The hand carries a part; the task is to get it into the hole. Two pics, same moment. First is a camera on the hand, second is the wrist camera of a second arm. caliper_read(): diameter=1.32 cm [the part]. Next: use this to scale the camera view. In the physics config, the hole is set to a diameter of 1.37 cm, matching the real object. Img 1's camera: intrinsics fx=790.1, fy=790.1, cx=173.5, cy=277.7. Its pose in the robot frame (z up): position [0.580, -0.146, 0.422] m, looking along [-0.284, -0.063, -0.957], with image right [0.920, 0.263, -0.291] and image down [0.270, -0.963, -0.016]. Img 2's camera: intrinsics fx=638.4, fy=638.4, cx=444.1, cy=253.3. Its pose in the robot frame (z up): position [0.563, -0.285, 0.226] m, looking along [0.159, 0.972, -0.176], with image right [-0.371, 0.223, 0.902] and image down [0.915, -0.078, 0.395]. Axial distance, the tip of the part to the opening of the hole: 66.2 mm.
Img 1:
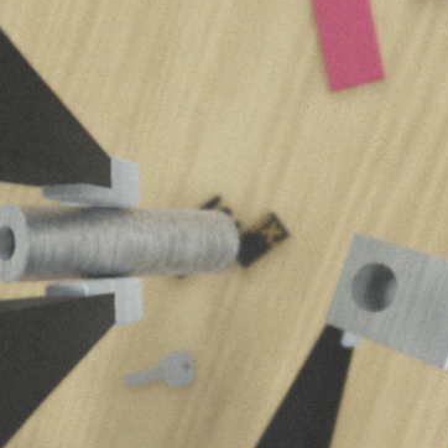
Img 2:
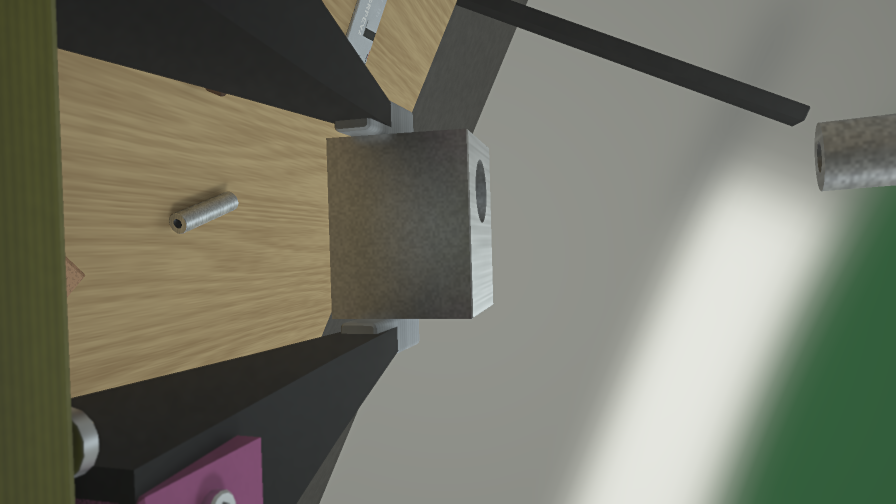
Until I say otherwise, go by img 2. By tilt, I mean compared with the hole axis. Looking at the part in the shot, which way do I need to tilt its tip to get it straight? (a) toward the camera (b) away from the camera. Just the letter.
a
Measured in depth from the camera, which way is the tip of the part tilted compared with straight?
Away from the camera
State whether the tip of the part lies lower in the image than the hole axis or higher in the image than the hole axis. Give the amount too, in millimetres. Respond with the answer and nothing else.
3.5 mm higher
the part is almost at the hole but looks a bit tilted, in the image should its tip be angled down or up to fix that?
its tip should be angled up.
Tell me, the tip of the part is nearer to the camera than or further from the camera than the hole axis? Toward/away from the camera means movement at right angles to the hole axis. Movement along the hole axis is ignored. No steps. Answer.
further
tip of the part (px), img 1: (214, 242)
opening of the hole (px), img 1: (373, 287)
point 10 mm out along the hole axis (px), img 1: (356, 282)
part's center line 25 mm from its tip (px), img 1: (123, 242)
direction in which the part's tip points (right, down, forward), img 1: [0.72, -0.04, 0.70]
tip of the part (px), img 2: (819, 157)
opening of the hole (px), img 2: (481, 191)
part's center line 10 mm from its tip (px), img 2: (880, 151)
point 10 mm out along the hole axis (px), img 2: (527, 189)
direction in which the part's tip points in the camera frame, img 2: [-0.92, 0.05, 0.40]
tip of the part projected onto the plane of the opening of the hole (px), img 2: (481, 174)
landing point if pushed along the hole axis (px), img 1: (363, 281)
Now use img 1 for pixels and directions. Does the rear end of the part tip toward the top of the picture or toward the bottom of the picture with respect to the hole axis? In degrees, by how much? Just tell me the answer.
10° down
